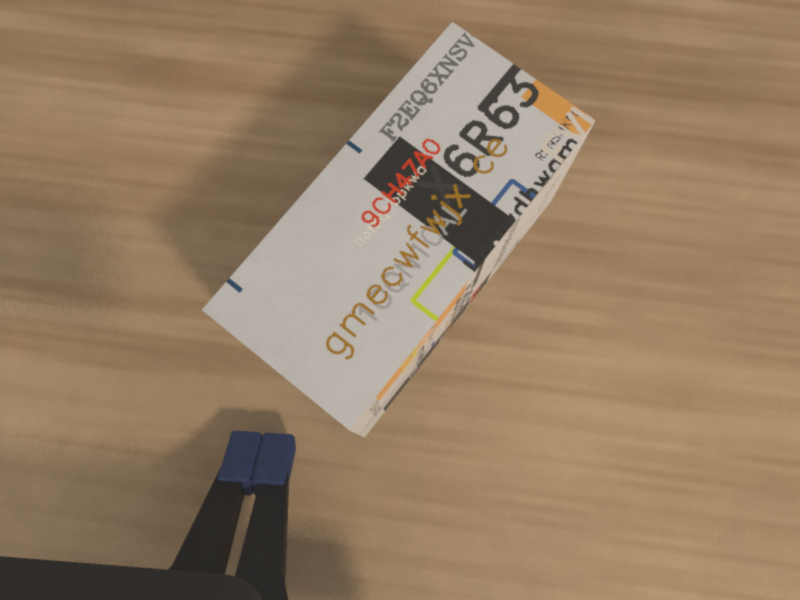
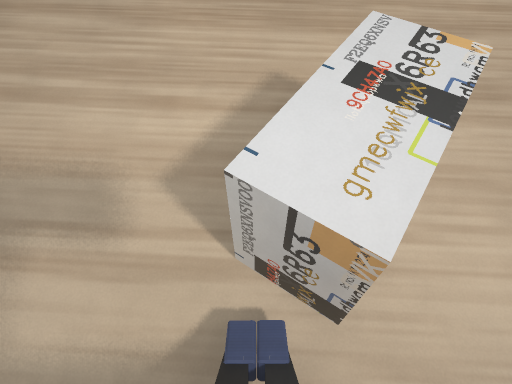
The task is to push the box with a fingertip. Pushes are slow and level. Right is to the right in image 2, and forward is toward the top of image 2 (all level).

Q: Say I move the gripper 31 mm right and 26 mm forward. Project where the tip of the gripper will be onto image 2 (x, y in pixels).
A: (342, 251)

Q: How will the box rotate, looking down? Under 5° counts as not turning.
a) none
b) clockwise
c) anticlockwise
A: c
